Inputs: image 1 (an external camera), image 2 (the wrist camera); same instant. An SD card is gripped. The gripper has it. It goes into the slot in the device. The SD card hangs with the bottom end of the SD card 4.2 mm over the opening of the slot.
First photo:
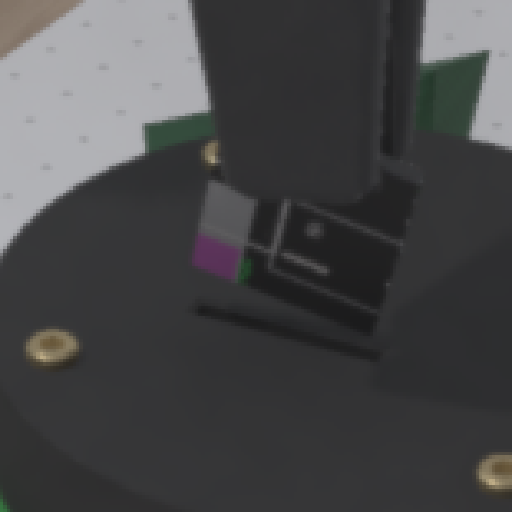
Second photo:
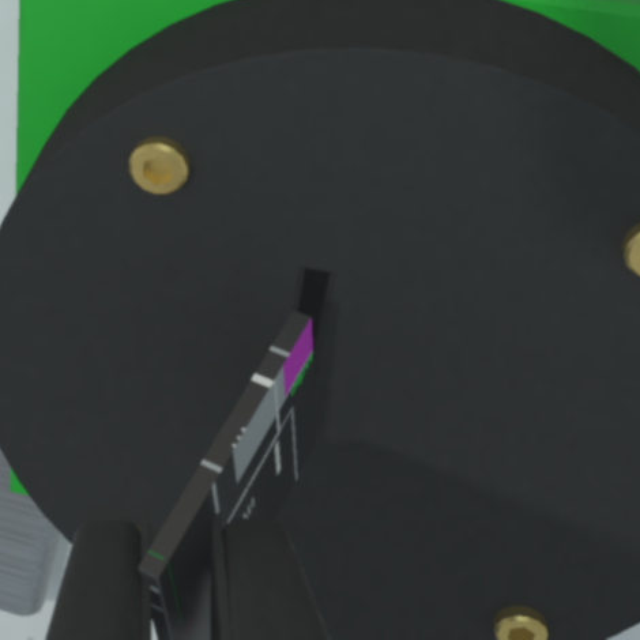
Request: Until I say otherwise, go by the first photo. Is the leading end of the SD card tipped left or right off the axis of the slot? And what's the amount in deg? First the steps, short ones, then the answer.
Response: Leading end at (284, 295)
10 mm back along its center line: (296, 248)
If it were straight, that would be at (286, 223)
The difference has a component of 11.0 px right
At about 8.24 px/mm, that's 11.0 / 8.24 = 1.3 mm
Its back end leans asin(1.3 / 10) = 7° that way, so its leading end points left
=> Left, 7°
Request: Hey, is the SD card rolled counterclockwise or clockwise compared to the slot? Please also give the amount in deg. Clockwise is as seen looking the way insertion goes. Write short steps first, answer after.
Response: Across its leading end, its midline runs from (194, 258) to (373, 331)
Matched to the slot, that would run from (198, 251) to (370, 338)
So it's rolled about 6° counterclockwise
=> Counterclockwise, 6°
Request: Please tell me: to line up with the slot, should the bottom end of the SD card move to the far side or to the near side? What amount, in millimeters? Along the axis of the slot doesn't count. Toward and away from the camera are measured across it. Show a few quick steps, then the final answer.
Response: The first photo: leading end at (284, 295), slot at (287, 329)
The second photo: leading end at (306, 379), slot at (301, 359)
Let g be the gap along the axis, d the offset away from the first photo's camera, and s the offset to the right in the first photo
s ≈ -0.6 mm
In the first photo it looks 4.1 mm out along the axis: 0.84 g + 0.54 d = 4.1
In the second photo it looks 0.7 mm across the axis (right is positive): 0.94 d + 0.35 s = 0.7
Solving: g = 4.3 mm, d = 1.0 mm
=> Near side, 1.0 mm
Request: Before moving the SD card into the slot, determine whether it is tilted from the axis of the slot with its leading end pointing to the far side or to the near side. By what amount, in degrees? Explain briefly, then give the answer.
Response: If it were straight, the SD card would be seen about 58° from end-on
It's seen about 35° from end-on
Its back end leans 58 - 35 = 23° to the near side, so its leading end points to the far side
=> Far side, 23°
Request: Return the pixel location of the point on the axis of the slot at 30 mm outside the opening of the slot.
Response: (294, 110)
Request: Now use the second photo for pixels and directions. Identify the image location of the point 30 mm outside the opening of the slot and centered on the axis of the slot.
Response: (275, 570)
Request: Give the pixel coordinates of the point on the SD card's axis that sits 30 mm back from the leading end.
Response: (172, 614)
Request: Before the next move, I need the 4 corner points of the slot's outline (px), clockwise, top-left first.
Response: (304, 271), (330, 276), (299, 439), (276, 434)
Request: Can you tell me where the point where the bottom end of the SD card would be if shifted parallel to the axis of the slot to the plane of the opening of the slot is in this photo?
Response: (309, 354)
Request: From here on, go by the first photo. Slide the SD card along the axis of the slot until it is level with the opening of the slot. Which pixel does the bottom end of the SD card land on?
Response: (283, 324)
